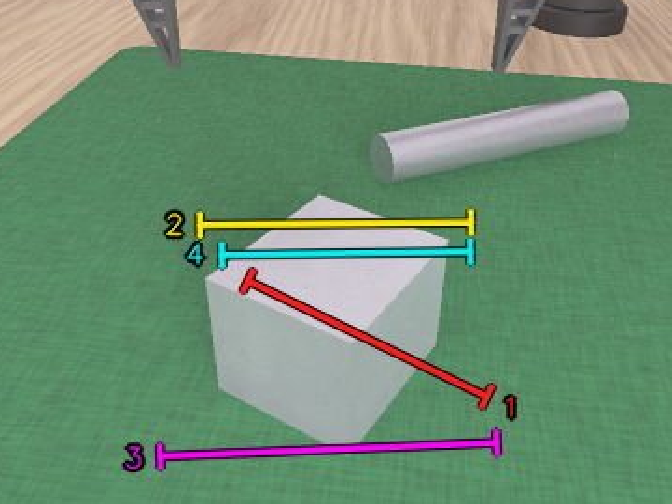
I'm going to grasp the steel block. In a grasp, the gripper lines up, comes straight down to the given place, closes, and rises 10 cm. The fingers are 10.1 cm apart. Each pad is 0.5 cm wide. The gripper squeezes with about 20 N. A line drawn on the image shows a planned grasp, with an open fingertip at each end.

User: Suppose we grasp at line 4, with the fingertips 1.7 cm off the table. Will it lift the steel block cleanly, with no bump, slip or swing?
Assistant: No
